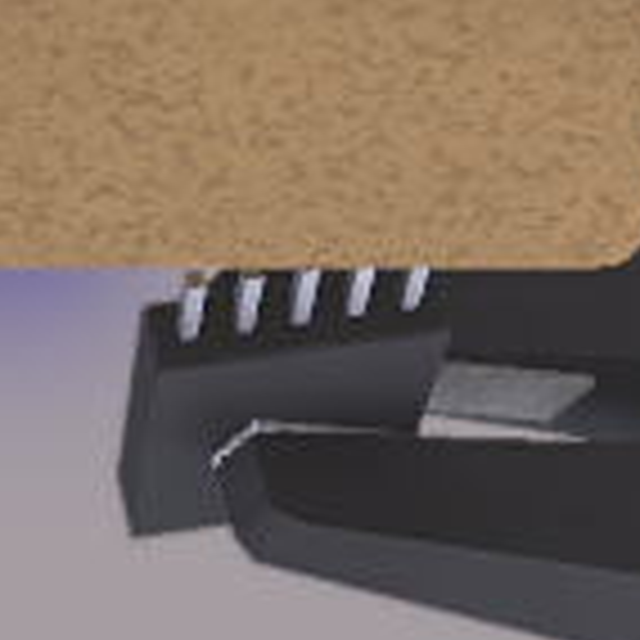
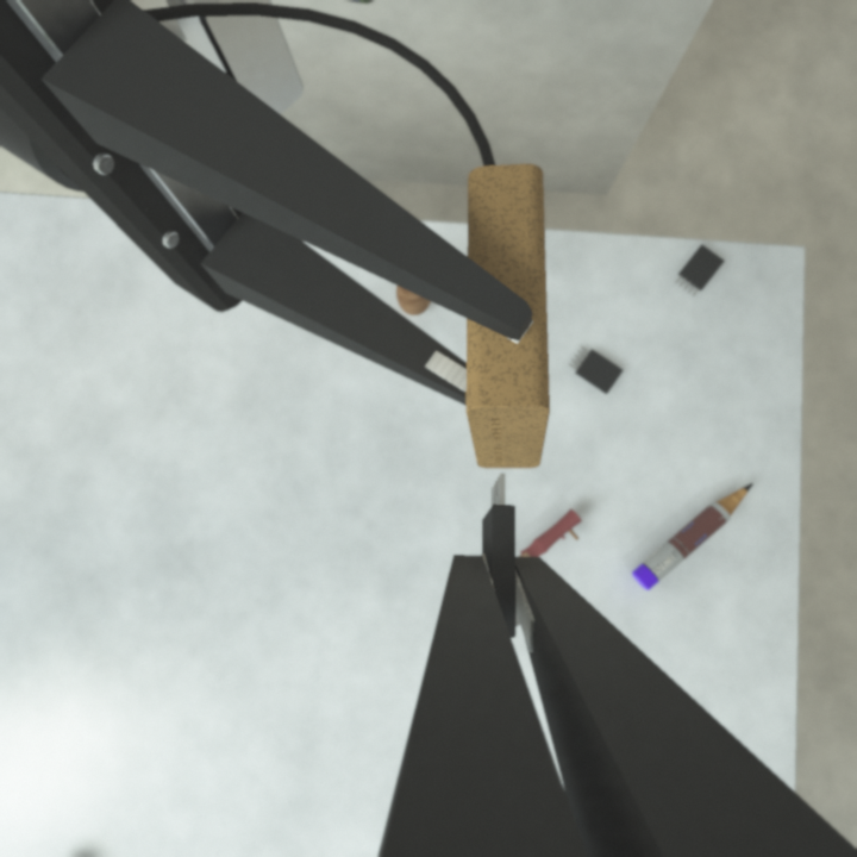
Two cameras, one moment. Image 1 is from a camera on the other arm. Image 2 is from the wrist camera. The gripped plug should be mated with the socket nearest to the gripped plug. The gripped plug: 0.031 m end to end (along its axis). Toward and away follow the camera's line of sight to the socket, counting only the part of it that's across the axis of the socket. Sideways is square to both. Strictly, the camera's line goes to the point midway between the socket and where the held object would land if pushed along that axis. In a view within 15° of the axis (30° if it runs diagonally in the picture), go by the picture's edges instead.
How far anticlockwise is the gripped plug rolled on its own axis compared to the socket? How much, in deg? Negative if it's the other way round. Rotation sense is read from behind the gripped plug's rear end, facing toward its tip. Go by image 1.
-8

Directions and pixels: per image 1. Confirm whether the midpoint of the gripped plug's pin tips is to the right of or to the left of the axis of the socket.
left

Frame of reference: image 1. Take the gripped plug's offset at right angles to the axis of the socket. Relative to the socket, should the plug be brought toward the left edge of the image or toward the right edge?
It should be brought toward the right edge.

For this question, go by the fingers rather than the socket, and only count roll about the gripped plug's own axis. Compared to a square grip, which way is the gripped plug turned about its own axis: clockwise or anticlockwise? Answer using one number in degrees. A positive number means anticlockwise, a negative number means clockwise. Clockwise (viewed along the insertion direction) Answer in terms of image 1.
0

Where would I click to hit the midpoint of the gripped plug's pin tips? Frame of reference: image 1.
(309, 263)

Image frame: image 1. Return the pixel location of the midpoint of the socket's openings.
(364, 174)

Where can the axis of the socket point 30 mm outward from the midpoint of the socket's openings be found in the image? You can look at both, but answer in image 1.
(302, 409)

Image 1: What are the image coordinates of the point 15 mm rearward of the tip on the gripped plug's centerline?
(281, 380)

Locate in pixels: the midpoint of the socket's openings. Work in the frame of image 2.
(497, 429)

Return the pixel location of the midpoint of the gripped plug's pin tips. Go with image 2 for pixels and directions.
(498, 480)

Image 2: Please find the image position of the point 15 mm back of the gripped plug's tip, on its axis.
(497, 553)

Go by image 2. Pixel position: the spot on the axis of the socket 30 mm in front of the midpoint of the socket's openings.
(497, 575)

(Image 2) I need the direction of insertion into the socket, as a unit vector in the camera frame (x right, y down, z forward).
[0.02, -0.96, 0.28]

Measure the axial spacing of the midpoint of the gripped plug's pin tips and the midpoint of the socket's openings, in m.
0.011

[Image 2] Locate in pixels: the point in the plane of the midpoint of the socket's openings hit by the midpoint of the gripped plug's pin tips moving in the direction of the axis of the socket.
(497, 432)

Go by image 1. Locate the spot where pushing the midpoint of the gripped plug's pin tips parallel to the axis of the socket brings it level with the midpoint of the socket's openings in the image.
(331, 172)
